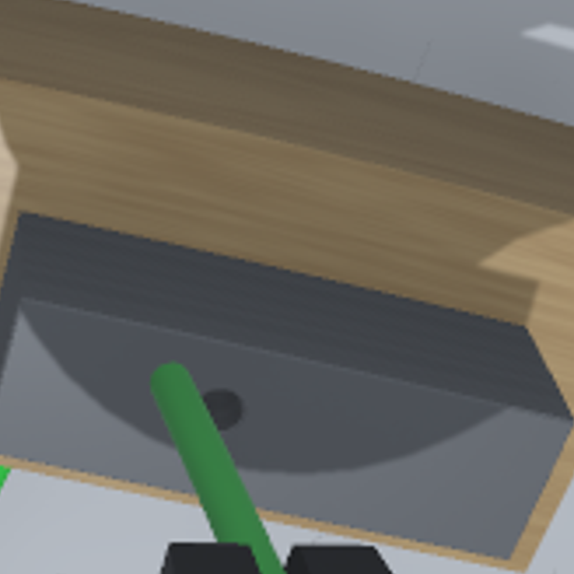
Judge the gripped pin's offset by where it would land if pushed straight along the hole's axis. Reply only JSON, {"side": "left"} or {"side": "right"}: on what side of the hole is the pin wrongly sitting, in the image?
{"side": "left"}
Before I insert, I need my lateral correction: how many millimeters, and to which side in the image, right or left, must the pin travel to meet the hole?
4.6 mm, right
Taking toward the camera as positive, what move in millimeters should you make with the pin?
-8.2 mm
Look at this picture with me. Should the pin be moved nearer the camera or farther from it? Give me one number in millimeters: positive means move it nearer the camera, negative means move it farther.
-8.2 mm
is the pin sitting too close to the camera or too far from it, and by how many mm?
too close to the camera, 8.2 mm
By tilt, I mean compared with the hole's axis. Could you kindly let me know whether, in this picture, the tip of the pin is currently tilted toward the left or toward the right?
The tip is tilted toward the left.
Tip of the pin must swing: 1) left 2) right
2
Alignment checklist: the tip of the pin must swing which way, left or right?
right
